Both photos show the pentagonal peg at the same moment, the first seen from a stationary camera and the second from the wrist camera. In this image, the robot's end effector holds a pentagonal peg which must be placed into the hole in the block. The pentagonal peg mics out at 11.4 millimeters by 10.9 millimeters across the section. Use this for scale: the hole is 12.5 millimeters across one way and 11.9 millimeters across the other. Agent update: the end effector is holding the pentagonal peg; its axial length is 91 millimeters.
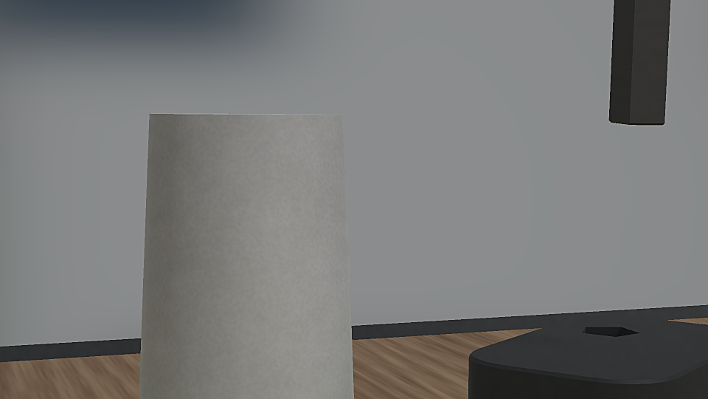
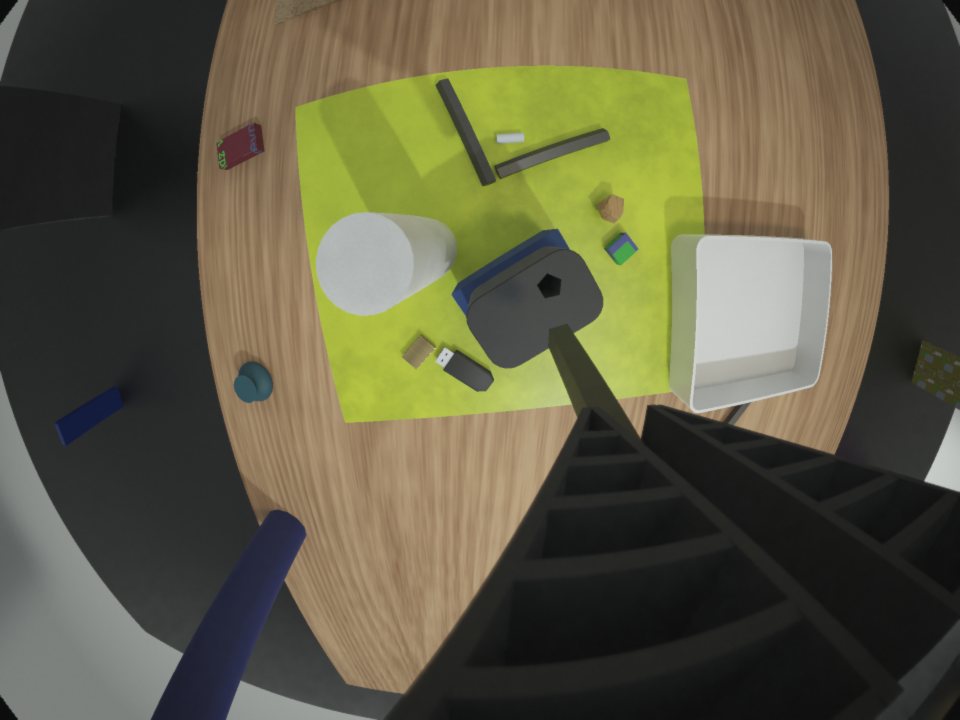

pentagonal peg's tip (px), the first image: (639,123)
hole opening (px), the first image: (608,331)
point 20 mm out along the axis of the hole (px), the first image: (610,238)
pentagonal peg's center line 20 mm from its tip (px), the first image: (644,22)
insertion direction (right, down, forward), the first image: [-0.01, 1.00, 0.07]
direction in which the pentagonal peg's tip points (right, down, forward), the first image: [-0.01, 0.99, 0.13]
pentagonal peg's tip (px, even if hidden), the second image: (561,337)
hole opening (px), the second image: (550,286)
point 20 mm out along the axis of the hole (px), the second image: (558,292)
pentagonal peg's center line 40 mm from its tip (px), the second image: (586,385)
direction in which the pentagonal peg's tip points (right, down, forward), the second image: [0.02, -0.38, 0.92]
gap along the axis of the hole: 44.5 mm
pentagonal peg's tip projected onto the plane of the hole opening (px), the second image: (542,313)
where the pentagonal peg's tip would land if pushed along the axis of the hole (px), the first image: (634,343)
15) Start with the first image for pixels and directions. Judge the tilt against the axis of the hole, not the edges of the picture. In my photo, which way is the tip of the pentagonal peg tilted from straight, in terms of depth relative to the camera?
Away from the camera
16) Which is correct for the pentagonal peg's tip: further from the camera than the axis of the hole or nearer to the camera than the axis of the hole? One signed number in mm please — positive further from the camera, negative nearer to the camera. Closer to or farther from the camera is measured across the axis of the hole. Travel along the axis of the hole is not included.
-12.9
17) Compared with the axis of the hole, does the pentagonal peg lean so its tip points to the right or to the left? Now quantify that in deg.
left, 1.2°
